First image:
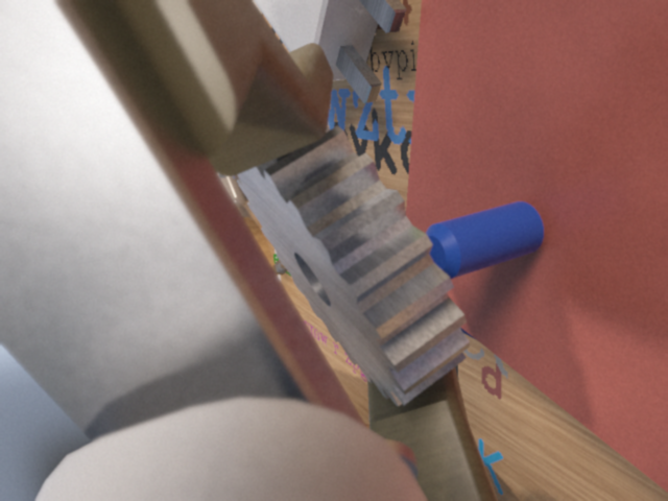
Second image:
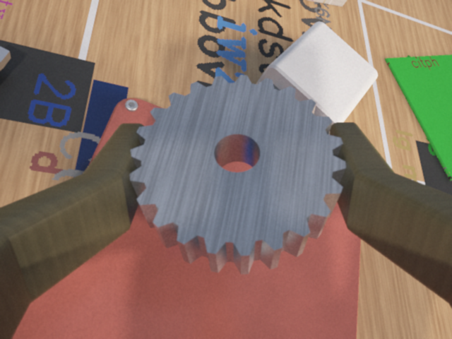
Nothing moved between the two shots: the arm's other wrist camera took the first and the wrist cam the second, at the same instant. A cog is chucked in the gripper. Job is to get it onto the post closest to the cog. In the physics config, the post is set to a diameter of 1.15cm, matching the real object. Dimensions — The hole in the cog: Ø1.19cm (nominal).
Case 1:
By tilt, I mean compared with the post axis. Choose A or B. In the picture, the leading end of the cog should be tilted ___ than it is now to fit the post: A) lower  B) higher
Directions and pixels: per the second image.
B
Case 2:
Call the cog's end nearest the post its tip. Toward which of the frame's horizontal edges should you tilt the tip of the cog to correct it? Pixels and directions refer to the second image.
Toward the top edge
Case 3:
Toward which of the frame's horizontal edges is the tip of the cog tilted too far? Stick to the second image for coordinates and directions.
Toward the bottom edge
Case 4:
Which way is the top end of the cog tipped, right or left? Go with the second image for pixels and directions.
It's tipped left.
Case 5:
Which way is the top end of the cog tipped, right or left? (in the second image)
It's tipped left.
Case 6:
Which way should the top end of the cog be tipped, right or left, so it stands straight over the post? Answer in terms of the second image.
It should be tipped right.
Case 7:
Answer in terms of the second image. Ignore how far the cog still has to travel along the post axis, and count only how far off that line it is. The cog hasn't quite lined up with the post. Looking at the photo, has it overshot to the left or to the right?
It has overshot to the right.
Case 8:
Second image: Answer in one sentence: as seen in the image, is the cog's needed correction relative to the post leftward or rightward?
Its needed correction is leftward.
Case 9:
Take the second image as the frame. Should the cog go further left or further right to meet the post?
left
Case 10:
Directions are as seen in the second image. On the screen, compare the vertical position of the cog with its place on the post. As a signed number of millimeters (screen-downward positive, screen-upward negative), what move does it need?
+3 mm
